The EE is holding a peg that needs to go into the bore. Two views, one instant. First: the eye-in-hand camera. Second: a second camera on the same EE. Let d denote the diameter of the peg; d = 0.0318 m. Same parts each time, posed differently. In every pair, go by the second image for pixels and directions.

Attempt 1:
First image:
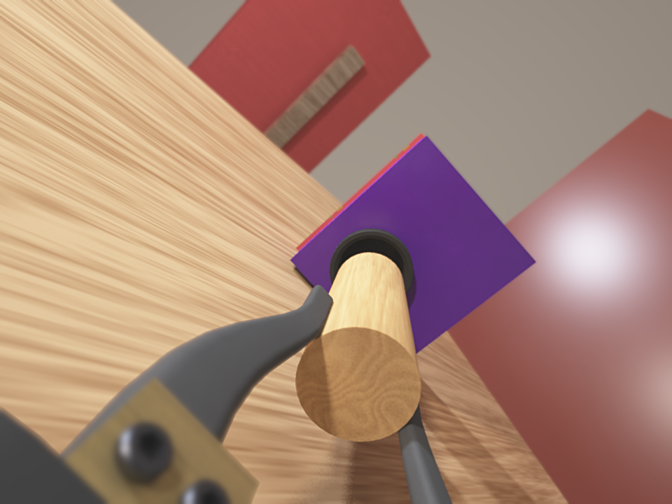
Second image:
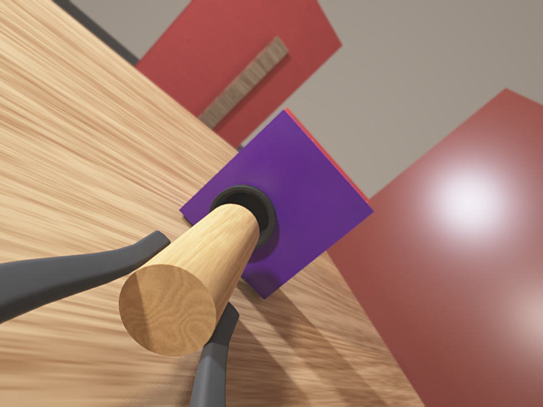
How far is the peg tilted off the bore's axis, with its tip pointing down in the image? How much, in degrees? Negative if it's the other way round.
0
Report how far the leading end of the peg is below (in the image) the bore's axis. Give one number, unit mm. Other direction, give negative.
0.0
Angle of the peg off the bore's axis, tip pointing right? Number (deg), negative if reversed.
0
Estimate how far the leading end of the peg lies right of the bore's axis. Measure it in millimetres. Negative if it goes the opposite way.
0.0
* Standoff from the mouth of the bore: 25.8 mm

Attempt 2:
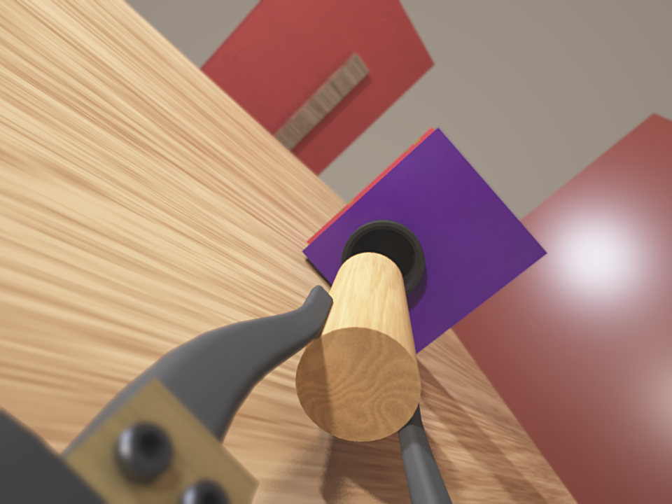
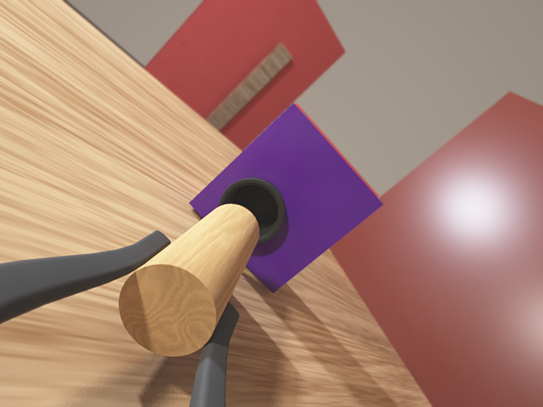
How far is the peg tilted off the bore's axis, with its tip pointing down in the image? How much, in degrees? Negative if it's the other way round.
-1
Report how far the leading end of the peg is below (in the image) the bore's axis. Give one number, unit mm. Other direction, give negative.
5.0
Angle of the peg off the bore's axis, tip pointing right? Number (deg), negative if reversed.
0
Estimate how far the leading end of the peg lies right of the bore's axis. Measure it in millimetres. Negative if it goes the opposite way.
-5.7
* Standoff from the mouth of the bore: 28.9 mm
